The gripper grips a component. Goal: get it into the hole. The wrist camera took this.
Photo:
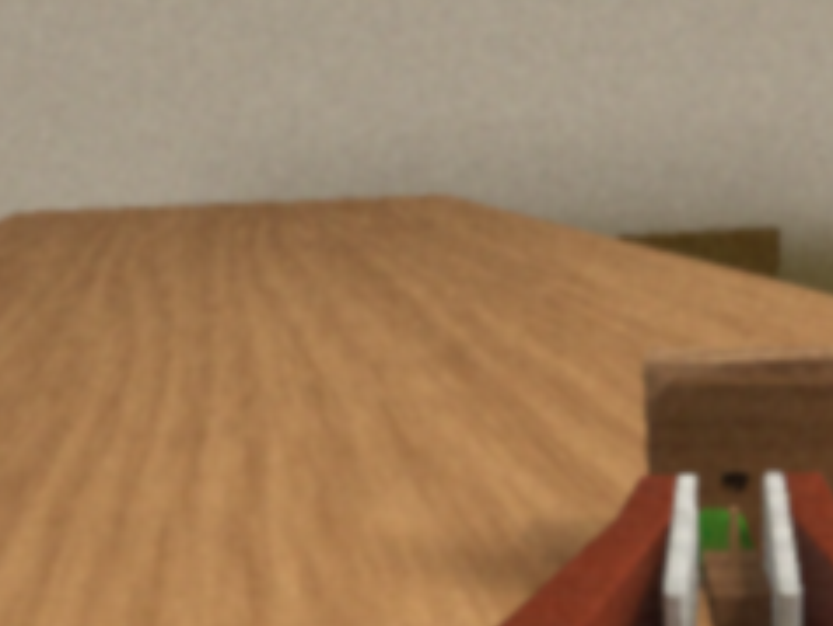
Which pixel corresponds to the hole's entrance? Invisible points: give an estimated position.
x=734, y=480
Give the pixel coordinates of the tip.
x=713, y=516
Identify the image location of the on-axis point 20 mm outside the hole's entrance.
x=735, y=519
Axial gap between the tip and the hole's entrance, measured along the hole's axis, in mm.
19 mm
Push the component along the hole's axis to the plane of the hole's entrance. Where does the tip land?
x=714, y=479
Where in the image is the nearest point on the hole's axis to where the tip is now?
x=735, y=516
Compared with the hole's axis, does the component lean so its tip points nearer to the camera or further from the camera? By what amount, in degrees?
Further, 4°
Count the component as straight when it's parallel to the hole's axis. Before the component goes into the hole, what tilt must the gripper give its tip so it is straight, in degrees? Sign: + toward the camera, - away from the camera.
+4°
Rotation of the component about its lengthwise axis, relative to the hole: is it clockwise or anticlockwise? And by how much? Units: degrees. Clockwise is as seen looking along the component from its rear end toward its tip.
Hard to tell from this view: somewhere between 11° clockwise and 25° anticlockwise. A closer look or another angle would help.
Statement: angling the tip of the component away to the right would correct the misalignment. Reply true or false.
true
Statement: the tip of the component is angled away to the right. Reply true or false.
false
